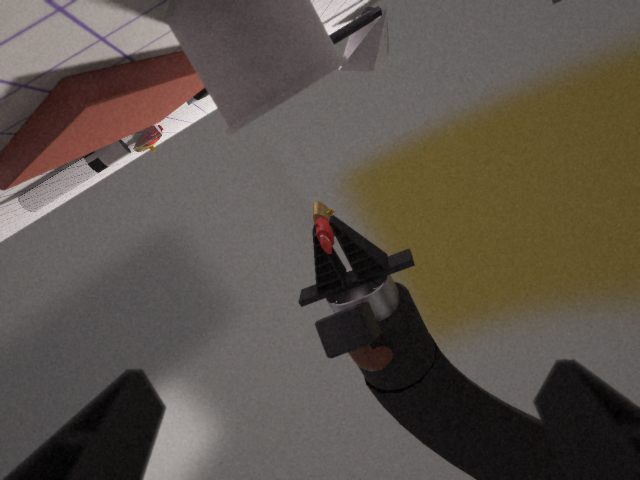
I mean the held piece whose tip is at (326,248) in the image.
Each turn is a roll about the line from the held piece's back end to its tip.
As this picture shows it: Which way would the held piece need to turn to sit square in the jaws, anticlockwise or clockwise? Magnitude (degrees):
Clockwise, 12 deg
